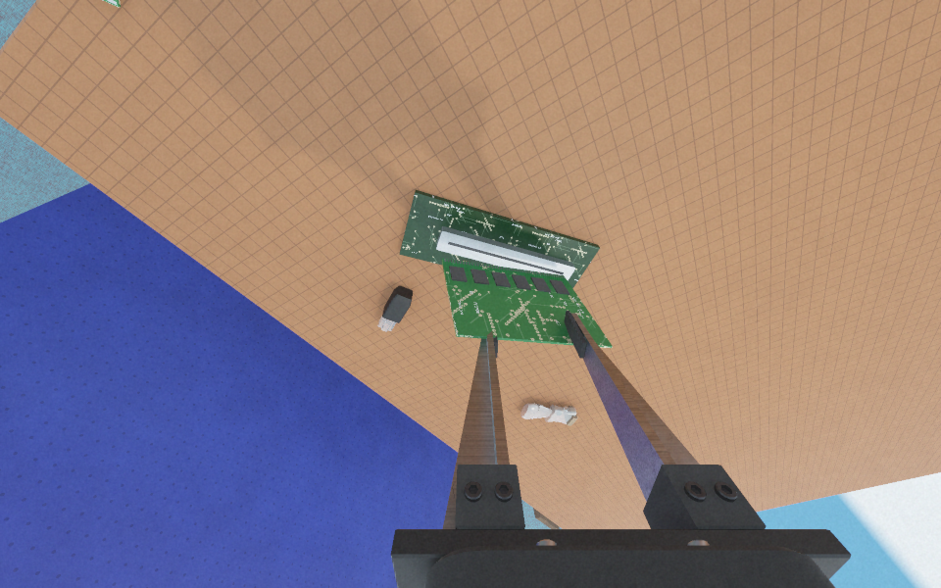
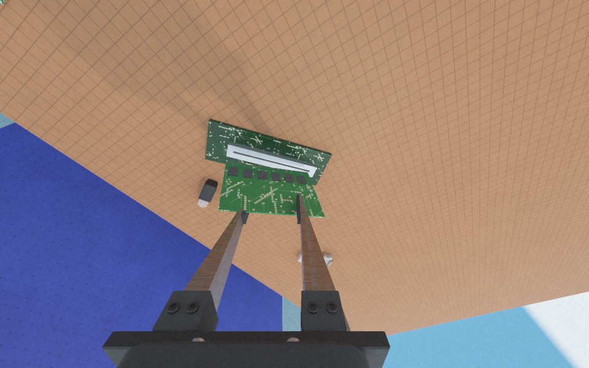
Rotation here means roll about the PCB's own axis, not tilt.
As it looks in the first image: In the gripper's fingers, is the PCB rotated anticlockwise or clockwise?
clockwise
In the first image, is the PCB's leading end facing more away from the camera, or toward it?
away
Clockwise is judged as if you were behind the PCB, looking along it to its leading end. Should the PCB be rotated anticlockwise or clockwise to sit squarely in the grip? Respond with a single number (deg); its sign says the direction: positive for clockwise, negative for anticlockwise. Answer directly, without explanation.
-15
